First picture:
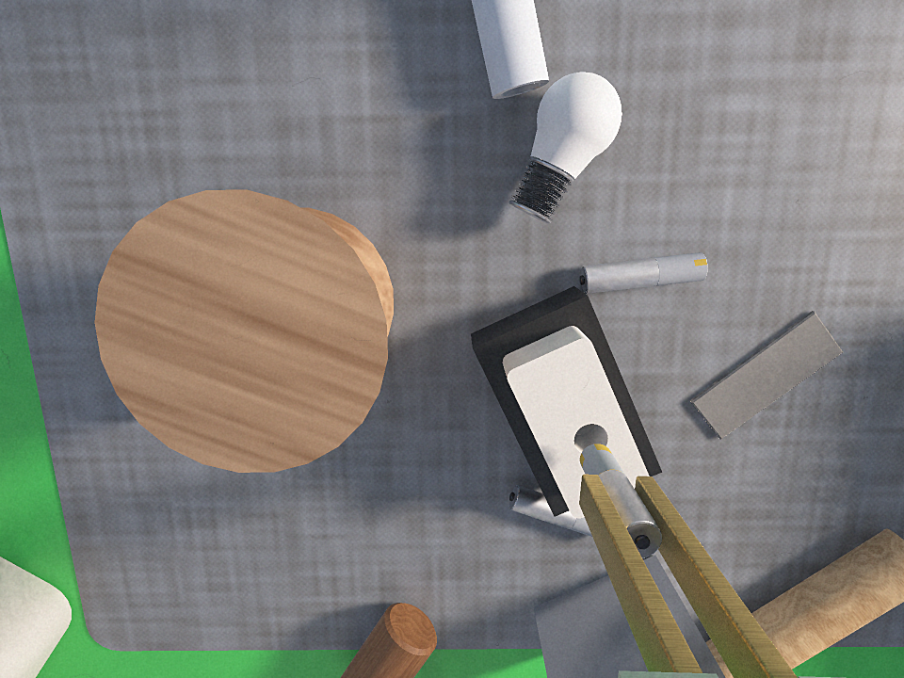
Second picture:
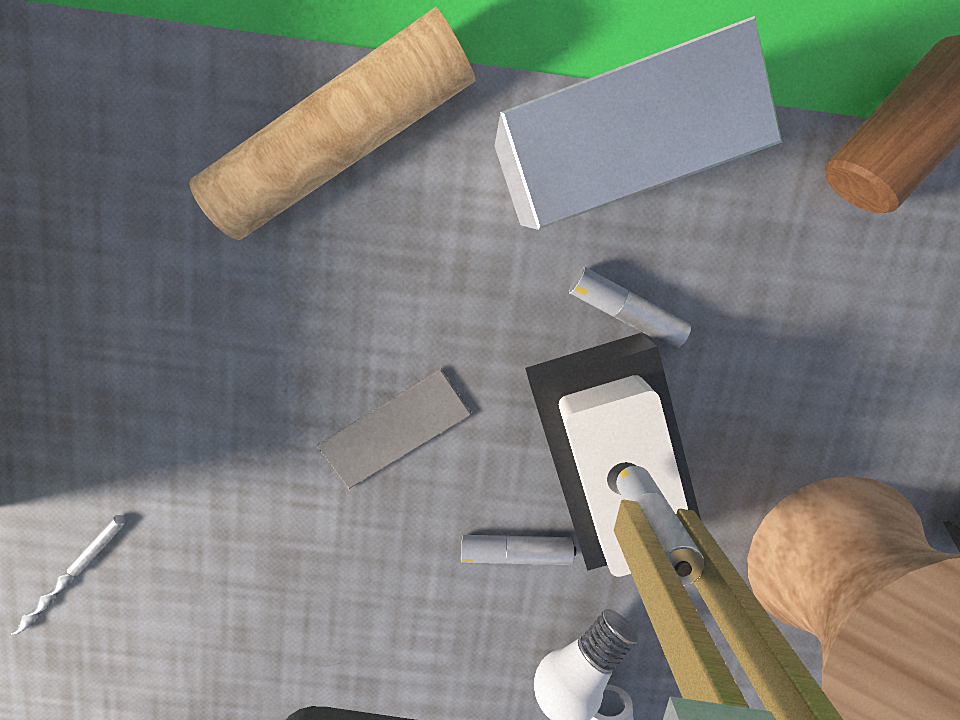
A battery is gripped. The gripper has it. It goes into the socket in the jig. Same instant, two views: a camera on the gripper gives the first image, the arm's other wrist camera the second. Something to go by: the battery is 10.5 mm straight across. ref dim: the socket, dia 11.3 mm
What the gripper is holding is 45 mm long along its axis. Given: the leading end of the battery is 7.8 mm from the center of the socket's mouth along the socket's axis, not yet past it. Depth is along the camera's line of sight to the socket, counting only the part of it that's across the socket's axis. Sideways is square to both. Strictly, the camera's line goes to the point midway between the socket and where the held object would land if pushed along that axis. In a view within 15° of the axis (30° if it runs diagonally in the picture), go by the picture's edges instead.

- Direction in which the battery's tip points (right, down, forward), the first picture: [0.00, -0.24, 0.97]
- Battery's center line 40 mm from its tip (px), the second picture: (676, 557)
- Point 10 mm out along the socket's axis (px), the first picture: (598, 452)
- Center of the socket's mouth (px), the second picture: (624, 478)
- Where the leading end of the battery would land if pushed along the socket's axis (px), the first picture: (589, 447)
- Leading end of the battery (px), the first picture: (595, 458)
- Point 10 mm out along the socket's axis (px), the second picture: (632, 493)
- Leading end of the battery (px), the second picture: (633, 481)
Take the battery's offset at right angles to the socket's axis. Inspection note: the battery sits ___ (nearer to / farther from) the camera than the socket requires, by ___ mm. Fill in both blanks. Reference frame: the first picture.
Farther from, 2.5 mm
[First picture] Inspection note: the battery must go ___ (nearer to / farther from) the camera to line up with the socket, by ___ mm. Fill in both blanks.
Nearer to, 2.5 mm
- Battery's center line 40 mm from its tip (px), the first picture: (635, 531)
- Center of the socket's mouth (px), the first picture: (591, 439)
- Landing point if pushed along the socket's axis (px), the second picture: (627, 470)
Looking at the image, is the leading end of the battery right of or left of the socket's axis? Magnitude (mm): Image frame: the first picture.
Left, 1.7 mm
